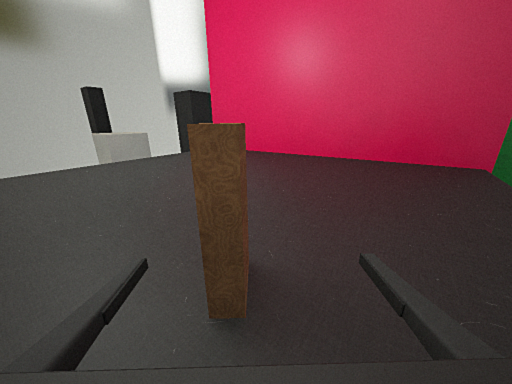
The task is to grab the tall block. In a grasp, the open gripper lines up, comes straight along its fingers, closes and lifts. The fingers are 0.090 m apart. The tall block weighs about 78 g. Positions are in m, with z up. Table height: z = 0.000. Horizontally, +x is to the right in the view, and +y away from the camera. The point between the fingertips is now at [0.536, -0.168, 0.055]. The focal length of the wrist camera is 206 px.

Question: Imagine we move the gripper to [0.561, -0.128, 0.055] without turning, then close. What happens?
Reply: A finger hits the tall block on the way in.
